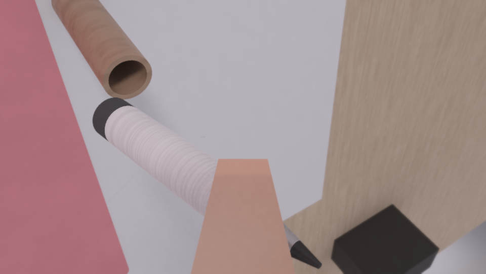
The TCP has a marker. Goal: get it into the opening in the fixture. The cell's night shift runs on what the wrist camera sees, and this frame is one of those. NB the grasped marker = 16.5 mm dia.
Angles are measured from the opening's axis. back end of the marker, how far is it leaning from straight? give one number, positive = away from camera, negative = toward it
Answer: -6°
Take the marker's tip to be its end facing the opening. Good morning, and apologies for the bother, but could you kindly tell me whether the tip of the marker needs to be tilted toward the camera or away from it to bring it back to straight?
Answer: Toward
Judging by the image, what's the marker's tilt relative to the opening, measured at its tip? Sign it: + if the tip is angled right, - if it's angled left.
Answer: -14°
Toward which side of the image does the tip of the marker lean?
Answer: Left
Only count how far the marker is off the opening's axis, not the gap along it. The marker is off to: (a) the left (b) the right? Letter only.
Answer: a
